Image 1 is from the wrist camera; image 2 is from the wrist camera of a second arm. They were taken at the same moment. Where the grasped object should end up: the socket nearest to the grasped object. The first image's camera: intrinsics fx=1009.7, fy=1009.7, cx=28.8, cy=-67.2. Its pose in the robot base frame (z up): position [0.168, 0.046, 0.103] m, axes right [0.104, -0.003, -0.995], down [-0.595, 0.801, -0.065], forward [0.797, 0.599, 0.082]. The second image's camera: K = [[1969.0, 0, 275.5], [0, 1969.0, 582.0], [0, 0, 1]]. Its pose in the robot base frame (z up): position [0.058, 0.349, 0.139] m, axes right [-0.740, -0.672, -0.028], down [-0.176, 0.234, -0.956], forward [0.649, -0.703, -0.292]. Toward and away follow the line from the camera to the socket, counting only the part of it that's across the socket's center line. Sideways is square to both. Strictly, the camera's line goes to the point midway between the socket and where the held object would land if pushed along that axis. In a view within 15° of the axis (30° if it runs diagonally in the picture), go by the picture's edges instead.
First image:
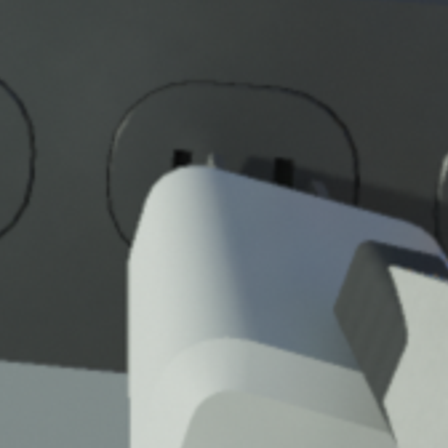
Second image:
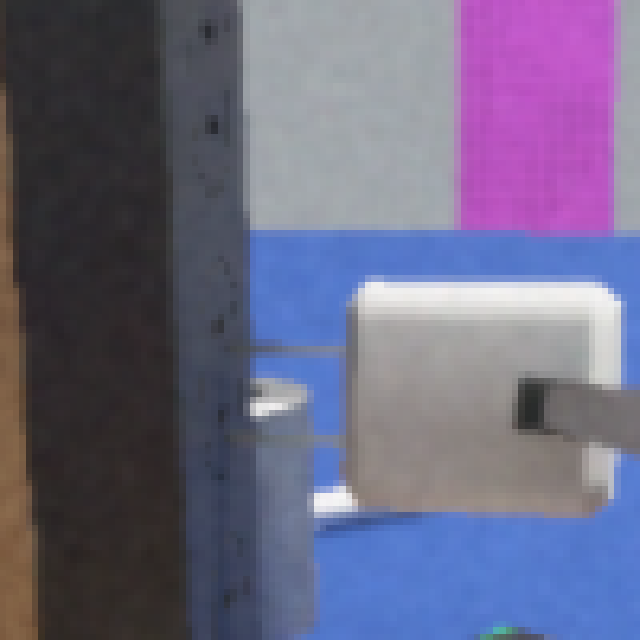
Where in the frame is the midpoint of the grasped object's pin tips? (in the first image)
[258, 189]
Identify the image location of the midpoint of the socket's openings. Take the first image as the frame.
[231, 182]
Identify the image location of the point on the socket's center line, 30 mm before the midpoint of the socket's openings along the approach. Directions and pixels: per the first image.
[266, 281]
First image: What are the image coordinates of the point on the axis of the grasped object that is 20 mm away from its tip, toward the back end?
[283, 268]
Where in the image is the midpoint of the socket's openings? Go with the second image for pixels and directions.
[220, 370]
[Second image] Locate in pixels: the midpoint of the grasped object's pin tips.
[232, 393]
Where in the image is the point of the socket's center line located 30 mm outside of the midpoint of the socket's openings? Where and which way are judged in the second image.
[428, 372]
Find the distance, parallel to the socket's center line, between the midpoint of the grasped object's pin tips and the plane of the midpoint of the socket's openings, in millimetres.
2 mm
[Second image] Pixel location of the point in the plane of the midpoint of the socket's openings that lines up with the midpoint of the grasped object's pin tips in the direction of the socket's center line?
[221, 392]
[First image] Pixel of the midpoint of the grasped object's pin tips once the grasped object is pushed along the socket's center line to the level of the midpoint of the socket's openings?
[257, 185]
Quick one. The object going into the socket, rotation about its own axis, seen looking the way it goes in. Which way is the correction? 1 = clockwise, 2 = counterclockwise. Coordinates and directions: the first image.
2
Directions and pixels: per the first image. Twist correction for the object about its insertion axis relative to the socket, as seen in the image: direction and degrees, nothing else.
counterclockwise 12°
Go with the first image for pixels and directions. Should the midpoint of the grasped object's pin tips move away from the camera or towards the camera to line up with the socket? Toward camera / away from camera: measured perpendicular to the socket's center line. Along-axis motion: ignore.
towards
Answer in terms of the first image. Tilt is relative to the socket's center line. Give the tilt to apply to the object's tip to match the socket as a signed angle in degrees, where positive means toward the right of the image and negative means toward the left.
-2°
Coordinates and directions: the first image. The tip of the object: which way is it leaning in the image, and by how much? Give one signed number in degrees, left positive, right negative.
-2°
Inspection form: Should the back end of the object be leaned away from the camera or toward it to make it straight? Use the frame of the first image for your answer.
The back end should be leaned 5° toward the camera.
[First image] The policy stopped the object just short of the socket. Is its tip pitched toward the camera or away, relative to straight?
Its tip is pitched toward the camera.
